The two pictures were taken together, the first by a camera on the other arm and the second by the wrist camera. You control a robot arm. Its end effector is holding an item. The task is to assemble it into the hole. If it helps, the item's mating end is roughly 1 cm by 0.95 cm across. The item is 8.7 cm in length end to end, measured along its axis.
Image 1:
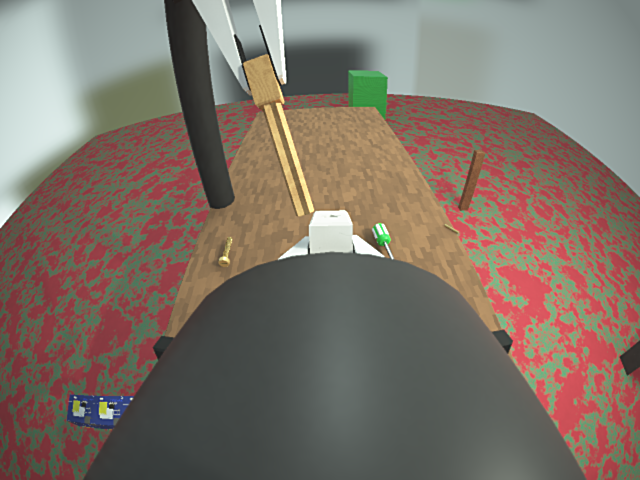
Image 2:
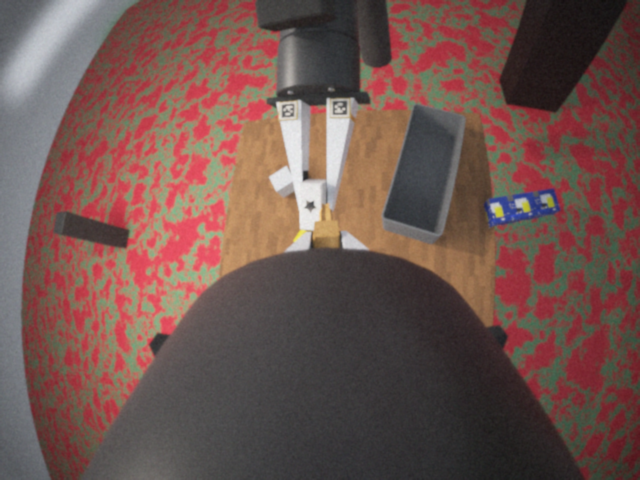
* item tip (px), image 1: [305, 214]
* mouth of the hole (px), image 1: [330, 216]
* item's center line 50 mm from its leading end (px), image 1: [276, 122]
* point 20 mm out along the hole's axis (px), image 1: [329, 177]
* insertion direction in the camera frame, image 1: [0.03, 0.97, 0.24]
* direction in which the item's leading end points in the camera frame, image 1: [0.29, 0.93, 0.22]
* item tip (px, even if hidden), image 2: [325, 207]
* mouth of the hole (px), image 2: [310, 206]
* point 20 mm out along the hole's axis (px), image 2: [302, 211]
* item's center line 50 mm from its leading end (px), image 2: [325, 226]
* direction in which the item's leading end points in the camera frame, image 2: [0.01, -0.34, 0.94]
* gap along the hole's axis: 1.2 mm
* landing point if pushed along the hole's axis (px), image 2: [325, 207]
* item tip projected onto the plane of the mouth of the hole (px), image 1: [305, 216]

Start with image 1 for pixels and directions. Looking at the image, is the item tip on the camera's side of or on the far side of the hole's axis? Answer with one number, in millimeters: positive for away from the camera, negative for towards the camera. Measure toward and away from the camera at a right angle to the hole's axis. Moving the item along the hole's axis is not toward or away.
1.2

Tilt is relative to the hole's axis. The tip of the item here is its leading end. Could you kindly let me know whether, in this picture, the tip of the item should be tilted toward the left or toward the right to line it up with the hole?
The tip should be tilted toward the left.

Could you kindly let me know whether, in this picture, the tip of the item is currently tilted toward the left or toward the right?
The tip is tilted toward the right.
